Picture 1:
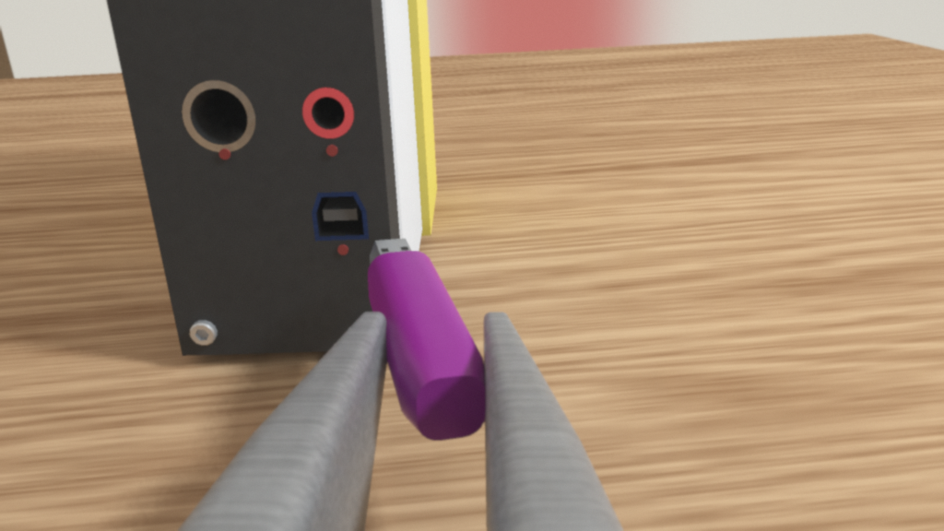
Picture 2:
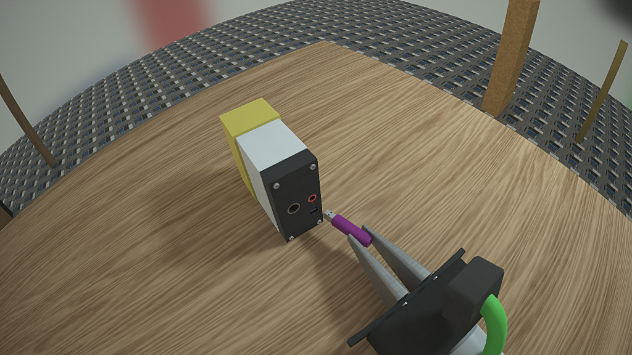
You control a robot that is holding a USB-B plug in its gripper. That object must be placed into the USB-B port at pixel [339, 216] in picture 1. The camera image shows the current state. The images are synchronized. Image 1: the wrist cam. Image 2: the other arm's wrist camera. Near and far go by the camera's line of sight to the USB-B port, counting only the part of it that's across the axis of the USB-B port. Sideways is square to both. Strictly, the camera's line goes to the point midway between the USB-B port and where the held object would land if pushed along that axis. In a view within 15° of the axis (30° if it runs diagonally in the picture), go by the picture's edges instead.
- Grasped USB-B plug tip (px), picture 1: (391, 257)
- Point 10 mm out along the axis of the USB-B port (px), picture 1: (330, 236)
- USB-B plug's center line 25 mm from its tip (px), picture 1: (413, 312)
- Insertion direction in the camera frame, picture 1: [0.00, -0.41, 0.91]
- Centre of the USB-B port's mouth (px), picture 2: (313, 210)
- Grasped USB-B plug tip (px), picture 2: (325, 213)
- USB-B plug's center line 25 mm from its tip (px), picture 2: (345, 226)
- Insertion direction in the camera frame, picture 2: [-0.55, -0.60, 0.58]
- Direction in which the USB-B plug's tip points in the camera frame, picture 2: [-0.72, -0.45, 0.52]
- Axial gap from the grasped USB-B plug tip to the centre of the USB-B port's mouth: 6 mm
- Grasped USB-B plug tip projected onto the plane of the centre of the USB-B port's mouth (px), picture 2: (322, 209)
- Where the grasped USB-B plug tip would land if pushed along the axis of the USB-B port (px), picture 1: (393, 245)

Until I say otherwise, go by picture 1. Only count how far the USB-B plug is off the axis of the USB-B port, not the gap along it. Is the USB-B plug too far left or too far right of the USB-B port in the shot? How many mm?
Right, 11 mm

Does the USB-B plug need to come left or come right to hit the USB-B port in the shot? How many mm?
Left, 11 mm

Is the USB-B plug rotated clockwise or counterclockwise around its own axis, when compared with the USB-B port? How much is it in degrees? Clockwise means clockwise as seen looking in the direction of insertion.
2° clockwise

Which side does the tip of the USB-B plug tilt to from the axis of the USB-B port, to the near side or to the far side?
Far side

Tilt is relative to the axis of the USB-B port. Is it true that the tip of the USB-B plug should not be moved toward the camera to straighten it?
No

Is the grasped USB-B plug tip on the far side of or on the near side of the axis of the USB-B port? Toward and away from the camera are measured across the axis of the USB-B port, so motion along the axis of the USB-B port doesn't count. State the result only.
Far side

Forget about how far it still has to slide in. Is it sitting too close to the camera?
No

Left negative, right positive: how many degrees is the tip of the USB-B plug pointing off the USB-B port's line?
-12°

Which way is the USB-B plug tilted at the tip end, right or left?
Left

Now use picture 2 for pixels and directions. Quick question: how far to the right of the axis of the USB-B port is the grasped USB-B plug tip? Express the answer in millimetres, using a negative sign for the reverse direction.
7

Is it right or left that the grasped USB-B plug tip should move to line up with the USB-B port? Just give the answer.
Left
